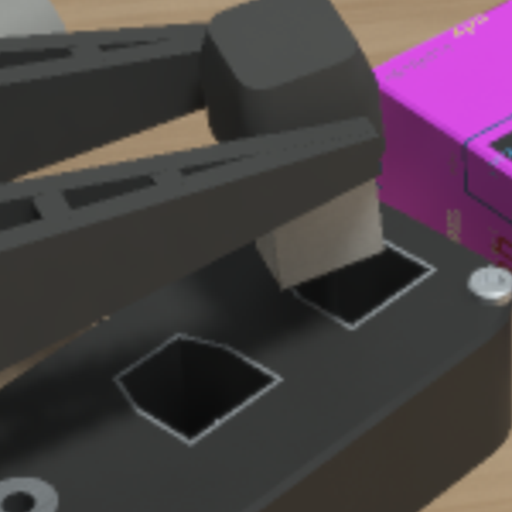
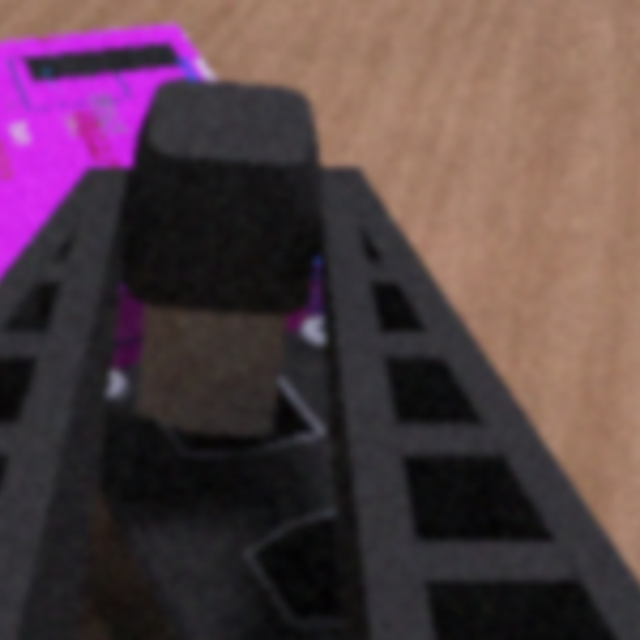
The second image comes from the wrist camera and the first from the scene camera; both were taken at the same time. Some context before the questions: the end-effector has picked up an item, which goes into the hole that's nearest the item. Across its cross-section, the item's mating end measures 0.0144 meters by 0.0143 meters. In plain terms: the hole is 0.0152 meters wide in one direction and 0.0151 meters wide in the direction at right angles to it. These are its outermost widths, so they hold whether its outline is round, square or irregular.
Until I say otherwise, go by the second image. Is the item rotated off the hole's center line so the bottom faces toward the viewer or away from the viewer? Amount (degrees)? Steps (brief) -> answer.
If it were straight, the item would be seen about 56° from end-on
It's seen about 50° from end-on
Its top leans 56 - 50 = 6° toward the viewer, so its bottom points away from the viewer
Final answer: Away, 6°
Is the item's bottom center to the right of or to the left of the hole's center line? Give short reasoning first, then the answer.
Bottom at x=205, y=390, hole at x=231, y=412
Gap along the axis ≈ 5.7 mm
Pushed straight in, it lands at x=206, y=432
Its miss has a component of 24.9 px to the left
Scale that way ≈ 8.77 px/mm
Offset = 24.9 / 8.77 = 2.8 mm
Final answer: Left
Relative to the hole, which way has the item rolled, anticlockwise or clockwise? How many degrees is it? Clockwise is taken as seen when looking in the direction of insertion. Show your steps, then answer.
Across its bottom, its midline runs from x=140, y=385 to x=270, y=395
Matched to the hole, that would run from x=144, y=402 to x=265, y=378
So it's rolled about 23° clockwise
Final answer: Clockwise, 23°
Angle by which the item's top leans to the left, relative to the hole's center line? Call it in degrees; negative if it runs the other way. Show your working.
Bottom at x=205, y=390
30 mm back along its center line: x=227, y=160
If it were straight, that would be at x=201, y=145
The difference has a component of 26.6 px to the right
At about 9.91 px/mm, that's 26.6 / 9.91 = 2.7 mm
Its top leans asin(2.7 / 30) = 5° that way, so its bottom points to the left
Final answer: -5
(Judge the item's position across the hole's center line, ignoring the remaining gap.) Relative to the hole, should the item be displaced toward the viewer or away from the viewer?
Away from the viewer
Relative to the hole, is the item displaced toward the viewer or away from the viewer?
Toward the viewer
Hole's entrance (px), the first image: x=349, y=273
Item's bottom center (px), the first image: x=311, y=235
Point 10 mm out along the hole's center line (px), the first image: x=346, y=212
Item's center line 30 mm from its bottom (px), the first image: x=286, y=65
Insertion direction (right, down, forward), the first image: [-0.01, 0.79, 0.62]
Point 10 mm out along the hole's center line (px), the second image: x=230, y=338
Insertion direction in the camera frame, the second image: [0.00, 0.89, 0.46]
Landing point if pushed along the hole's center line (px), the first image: x=313, y=269
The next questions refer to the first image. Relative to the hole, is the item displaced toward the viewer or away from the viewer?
Away from the viewer
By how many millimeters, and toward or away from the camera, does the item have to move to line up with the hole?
1.1 mm toward the camera.
